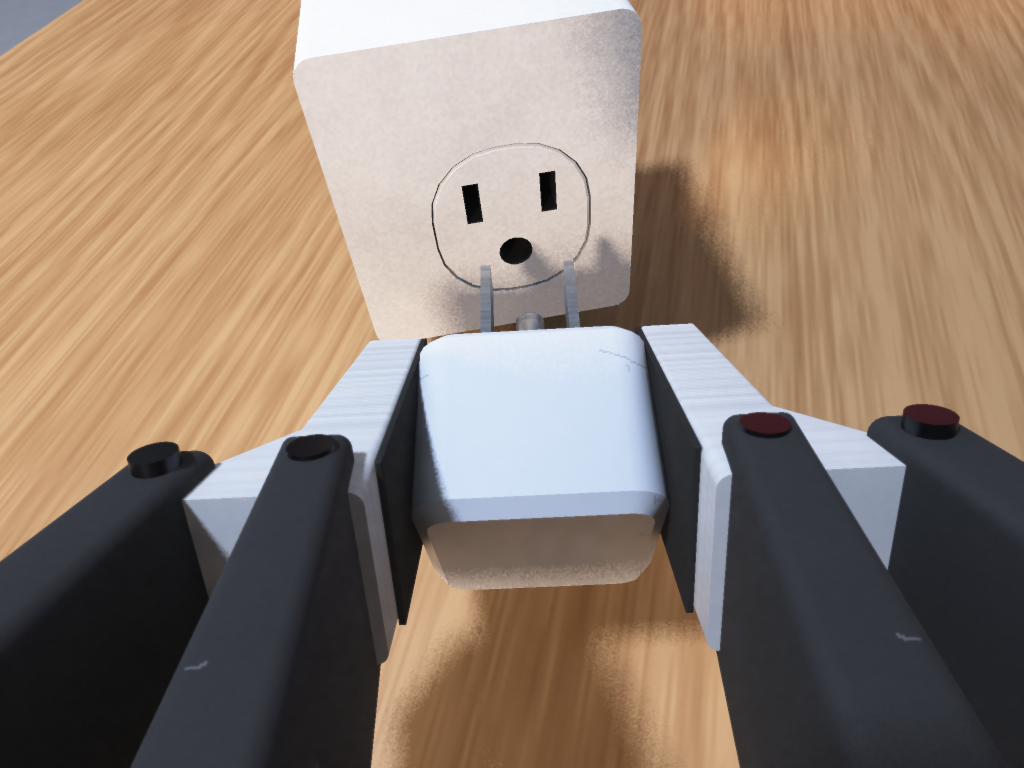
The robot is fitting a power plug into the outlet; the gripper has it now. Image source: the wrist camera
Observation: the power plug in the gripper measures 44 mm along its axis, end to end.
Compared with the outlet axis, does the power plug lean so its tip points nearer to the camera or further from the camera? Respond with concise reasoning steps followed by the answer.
If it were straight, the power plug would be seen about 42° from end-on
It's seen about 50° from end-on
Its back end leans 50 - 42 = 8° further from the camera, so its tip points nearer to the camera
So: nearer
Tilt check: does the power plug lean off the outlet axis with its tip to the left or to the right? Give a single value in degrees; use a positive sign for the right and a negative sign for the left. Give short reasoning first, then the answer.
Tip at (528, 296)
30 mm back along its center line: (537, 461)
If it were straight, that would be at (566, 442)
The difference has a component of 33.8 px to the left
At about 7.3 px/mm, that's 33.8 / 7.3 = 4.6 mm
Its back end leans asin(4.6 / 30) = 9° that way, so its tip points to the right
So: 9
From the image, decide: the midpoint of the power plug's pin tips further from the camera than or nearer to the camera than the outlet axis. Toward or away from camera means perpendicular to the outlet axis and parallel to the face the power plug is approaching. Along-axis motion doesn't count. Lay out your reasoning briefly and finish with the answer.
Tip at (528, 296), outlet at (513, 223)
Gap along the axis ≈ 13.8 mm
Pushed straight in, it lands at (515, 245)
Its miss has a component of 21.2 px further from the camera
Scale that way ≈ 4.7 px/mm
Offset = 21.2 / 4.7 = 4.5 mm
So: further
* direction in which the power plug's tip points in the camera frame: [-0.03, -0.83, 0.55]
